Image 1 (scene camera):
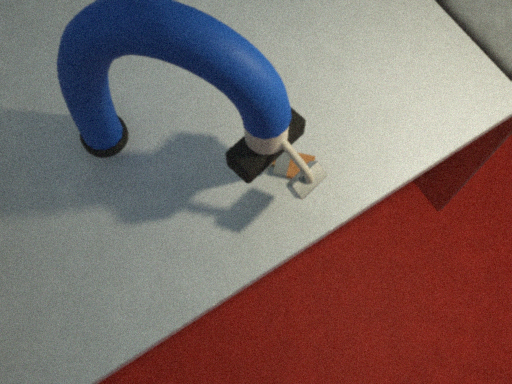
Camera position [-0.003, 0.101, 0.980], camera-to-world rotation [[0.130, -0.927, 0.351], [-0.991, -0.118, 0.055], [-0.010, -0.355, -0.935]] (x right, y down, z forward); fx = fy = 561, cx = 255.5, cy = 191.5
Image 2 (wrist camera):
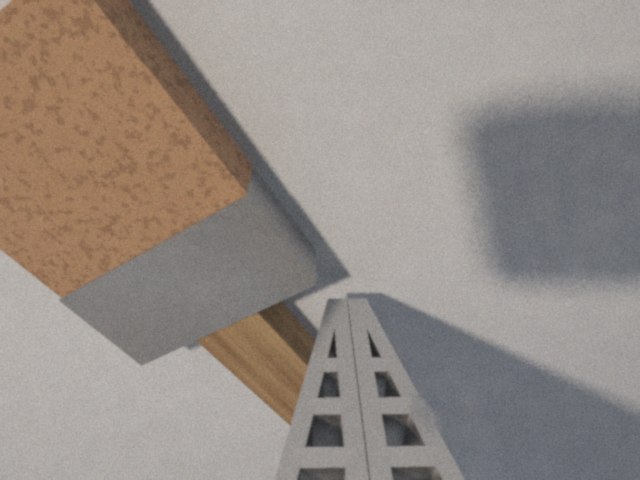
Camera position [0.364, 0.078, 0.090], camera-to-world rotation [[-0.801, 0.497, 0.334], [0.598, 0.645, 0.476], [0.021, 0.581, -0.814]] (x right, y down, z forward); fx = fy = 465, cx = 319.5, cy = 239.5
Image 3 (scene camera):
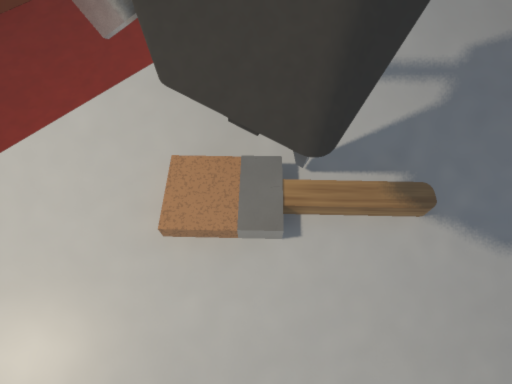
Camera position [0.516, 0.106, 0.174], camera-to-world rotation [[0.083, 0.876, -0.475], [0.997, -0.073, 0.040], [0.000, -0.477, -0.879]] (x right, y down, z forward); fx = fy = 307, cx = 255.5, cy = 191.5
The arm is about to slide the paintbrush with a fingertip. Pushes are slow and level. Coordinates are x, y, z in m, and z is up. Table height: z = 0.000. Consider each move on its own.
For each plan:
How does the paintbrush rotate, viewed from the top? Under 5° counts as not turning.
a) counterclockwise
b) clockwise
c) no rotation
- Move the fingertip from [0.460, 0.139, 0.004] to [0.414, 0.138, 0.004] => a
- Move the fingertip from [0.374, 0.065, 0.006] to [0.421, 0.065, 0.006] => a
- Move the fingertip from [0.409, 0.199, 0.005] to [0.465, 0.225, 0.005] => b
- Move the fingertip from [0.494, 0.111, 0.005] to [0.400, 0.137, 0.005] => a
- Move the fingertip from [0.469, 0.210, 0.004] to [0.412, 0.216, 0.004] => a
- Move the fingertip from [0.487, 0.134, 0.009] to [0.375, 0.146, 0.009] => a
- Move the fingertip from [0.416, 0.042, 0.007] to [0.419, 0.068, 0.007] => c
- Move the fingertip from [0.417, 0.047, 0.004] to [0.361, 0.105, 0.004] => b
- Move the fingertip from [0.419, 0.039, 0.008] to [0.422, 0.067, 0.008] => c
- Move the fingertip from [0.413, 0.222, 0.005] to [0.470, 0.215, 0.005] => b
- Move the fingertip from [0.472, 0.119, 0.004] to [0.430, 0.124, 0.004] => c
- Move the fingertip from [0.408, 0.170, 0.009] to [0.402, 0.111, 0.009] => a
